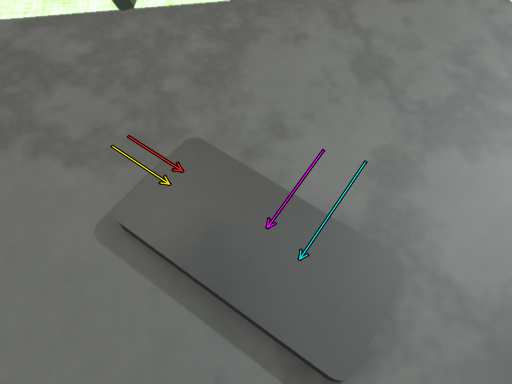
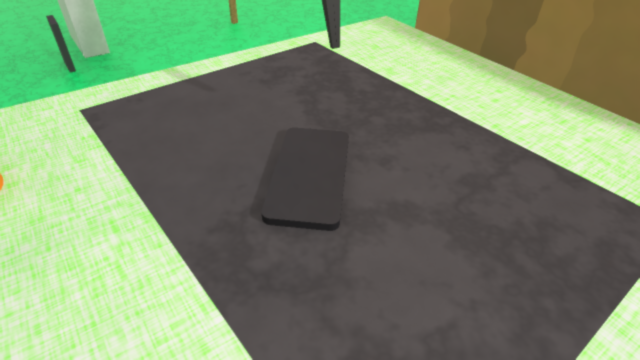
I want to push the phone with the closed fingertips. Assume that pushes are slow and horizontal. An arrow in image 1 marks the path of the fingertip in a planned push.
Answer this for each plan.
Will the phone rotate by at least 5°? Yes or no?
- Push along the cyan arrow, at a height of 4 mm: Yes
